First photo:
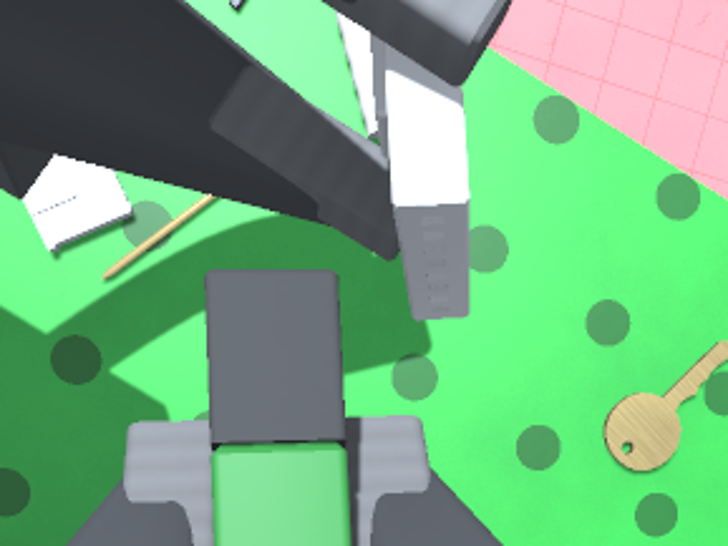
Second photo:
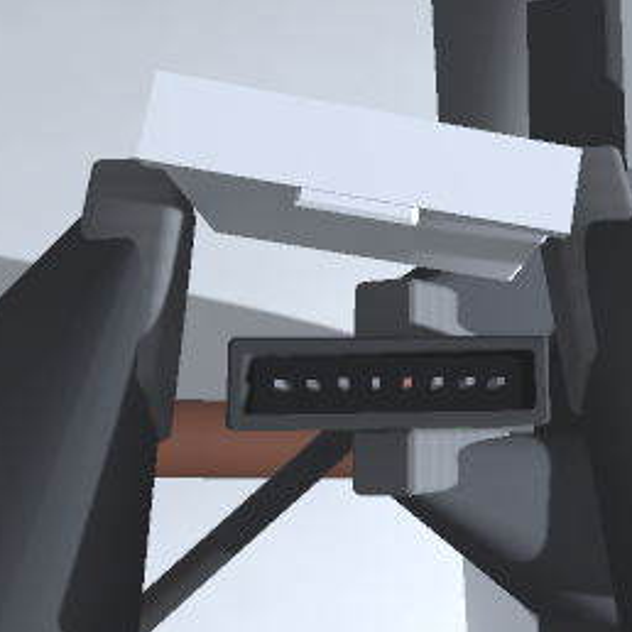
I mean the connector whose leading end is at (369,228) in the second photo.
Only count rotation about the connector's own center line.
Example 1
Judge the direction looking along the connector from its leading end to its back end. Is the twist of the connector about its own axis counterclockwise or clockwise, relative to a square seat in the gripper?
counterclockwise
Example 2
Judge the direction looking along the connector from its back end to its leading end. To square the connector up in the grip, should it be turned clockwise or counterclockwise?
counterclockwise
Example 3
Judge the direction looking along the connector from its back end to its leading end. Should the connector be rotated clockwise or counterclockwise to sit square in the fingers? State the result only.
counterclockwise
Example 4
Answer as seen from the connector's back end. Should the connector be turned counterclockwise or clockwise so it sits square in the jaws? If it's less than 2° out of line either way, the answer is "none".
counterclockwise
